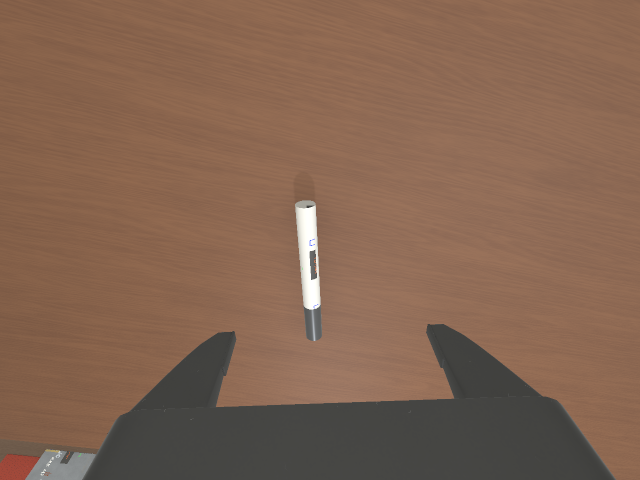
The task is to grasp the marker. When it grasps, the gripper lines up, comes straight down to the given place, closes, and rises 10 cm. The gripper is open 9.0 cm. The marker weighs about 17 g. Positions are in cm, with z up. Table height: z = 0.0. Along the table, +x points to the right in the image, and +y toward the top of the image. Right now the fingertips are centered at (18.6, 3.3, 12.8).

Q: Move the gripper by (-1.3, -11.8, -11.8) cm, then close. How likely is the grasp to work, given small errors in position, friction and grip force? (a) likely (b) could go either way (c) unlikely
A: b

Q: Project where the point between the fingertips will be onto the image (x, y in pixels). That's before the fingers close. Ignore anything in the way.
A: (310, 330)

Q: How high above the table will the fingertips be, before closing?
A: 1.0 cm

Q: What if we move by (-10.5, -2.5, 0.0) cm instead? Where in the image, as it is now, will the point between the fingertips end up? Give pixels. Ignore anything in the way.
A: (122, 370)

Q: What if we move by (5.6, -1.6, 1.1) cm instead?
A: (450, 374)

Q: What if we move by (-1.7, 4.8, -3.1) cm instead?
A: (295, 210)
